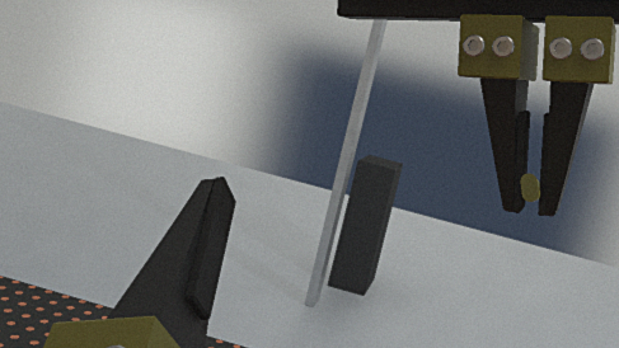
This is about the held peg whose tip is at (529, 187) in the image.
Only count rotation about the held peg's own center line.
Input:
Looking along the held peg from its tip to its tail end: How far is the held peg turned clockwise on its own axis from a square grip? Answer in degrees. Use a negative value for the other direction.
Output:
-12
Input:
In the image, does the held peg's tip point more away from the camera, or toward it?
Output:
toward
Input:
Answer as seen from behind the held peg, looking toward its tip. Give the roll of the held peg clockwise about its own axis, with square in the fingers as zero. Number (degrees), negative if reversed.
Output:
12
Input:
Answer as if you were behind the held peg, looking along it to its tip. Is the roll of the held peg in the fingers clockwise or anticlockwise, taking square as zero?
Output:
clockwise
